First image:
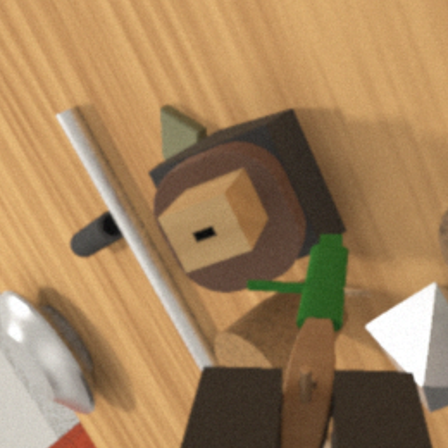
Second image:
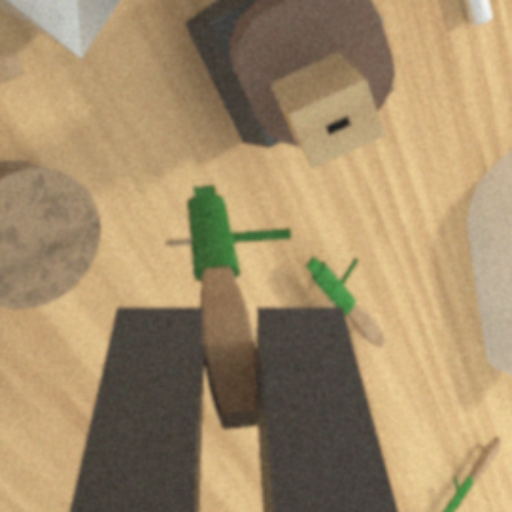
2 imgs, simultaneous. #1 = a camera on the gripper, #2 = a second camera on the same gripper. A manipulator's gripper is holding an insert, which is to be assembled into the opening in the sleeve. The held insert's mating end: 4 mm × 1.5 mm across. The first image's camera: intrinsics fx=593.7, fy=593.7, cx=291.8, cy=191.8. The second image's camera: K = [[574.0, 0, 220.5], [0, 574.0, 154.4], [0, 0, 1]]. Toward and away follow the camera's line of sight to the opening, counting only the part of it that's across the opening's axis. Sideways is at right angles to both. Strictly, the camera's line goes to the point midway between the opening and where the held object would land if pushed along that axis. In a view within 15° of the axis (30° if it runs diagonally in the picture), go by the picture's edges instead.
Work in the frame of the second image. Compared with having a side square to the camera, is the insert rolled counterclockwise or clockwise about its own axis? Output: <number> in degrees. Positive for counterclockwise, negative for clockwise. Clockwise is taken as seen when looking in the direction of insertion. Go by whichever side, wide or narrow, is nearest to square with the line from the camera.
-6
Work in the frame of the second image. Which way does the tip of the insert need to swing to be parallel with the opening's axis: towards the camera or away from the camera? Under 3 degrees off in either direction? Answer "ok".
Towards
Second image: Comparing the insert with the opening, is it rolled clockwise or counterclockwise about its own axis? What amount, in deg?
23 degrees clockwise
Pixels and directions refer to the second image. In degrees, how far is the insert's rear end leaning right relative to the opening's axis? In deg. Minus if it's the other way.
0
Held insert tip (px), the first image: [331, 237]
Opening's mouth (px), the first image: [204, 234]
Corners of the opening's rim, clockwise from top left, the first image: [193, 233], [211, 226], [215, 235], [197, 241]
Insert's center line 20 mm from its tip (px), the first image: [322, 299]
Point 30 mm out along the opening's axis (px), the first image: [150, 307]
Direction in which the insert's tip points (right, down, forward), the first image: [0.13, -0.40, 0.91]
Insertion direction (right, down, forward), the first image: [0.16, -0.34, 0.93]
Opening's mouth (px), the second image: [338, 125]
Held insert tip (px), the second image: [204, 189]
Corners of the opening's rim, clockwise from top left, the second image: [326, 126], [347, 116], [350, 124], [329, 134]
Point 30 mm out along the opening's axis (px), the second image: [398, 205]
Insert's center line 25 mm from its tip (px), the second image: [216, 268]
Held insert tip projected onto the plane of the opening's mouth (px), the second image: [198, 161]
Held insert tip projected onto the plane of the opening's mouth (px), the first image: [337, 215]
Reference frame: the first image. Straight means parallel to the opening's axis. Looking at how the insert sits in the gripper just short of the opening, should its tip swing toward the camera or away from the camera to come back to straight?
Its tip should swing 3° away from the camera.
